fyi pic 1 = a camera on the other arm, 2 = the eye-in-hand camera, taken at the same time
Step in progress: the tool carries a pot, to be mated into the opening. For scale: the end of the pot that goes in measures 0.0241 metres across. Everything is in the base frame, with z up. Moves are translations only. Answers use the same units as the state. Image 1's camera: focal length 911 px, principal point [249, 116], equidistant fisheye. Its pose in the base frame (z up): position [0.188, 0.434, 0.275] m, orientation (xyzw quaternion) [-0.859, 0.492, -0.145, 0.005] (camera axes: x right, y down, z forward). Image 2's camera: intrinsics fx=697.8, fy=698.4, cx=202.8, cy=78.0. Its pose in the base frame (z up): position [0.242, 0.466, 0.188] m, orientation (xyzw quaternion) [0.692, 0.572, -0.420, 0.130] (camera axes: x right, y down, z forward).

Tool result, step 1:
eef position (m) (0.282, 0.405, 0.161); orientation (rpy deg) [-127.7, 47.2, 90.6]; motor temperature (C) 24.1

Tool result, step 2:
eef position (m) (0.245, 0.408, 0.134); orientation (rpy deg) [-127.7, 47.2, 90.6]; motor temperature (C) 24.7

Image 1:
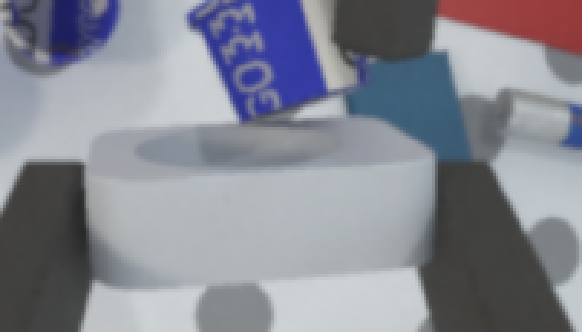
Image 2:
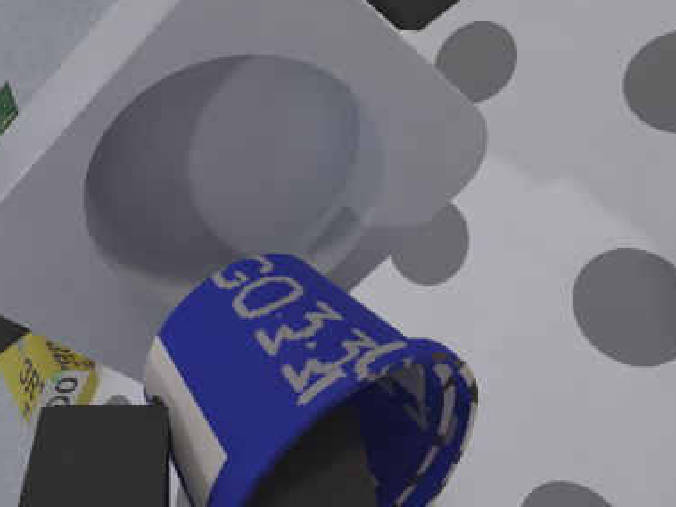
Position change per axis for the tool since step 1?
(-0.037, 0.003, -0.027)
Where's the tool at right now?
(0.245, 0.408, 0.134)
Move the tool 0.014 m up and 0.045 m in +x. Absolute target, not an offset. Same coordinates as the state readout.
(0.290, 0.408, 0.148)
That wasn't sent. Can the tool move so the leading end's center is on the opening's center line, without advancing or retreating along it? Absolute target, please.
(0.234, 0.418, 0.143)
